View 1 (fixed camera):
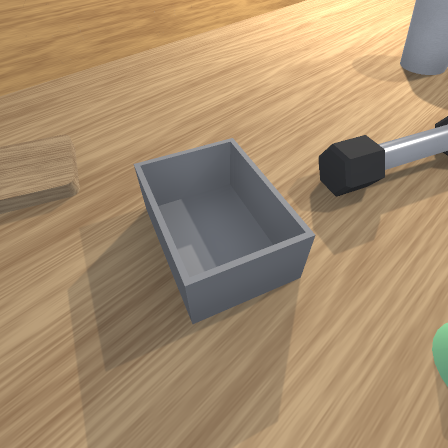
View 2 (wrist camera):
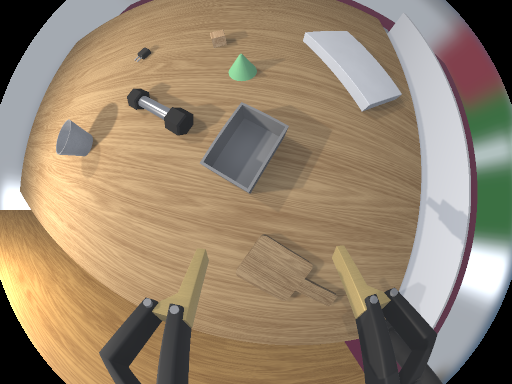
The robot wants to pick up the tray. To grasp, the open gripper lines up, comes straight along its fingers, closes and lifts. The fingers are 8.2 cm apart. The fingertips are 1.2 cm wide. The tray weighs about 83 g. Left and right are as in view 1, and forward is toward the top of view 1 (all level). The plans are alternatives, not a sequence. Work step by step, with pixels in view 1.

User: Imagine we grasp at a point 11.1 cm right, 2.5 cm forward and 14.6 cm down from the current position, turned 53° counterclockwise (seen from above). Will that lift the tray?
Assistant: Open fingertips: (205, 137) and (234, 192)
Their height above the table: 2.3 cm
Way in: clear.
The fingers overlap it by 3.1 cm from their tips.
Width at the pads: 0.6 cm
Once gripped, the pads press on it head-on.
Weight: about 83 g
Center of mass: (215, 224)
The pads can hold that.
Answer: Yes.

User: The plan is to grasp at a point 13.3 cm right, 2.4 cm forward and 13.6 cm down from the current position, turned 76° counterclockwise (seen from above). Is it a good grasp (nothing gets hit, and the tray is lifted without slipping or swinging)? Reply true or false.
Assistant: Open fingertips: (213, 132) and (281, 175)
Their height above the table: 3.4 cm
Way in: clear.
The fingers overlap it by 1.9 cm from their tips.
They meet a corner or a slope.
That's too steep for friction to hold.
Answer: false

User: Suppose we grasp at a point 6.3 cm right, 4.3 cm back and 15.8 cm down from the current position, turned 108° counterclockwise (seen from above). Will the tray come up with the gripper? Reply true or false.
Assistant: Open fingertips: (105, 218) and (205, 242)
Their height above the table: 1.1 cm
Way in: clear.
The fingers overlap it by 4.5 cm from their tips.
Width at the pads: 2.7 cm
Once gripped, the pads press on it head-on.
Weight: about 83 g
Center of mass: (215, 224)
The pads can hold that.
Answer: true
